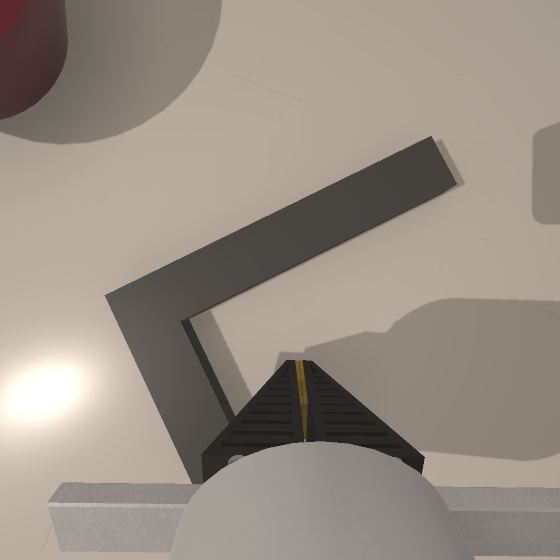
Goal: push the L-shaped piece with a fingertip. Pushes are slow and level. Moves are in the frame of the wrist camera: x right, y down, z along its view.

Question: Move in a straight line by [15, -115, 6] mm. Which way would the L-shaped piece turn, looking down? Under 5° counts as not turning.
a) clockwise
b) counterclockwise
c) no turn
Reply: b
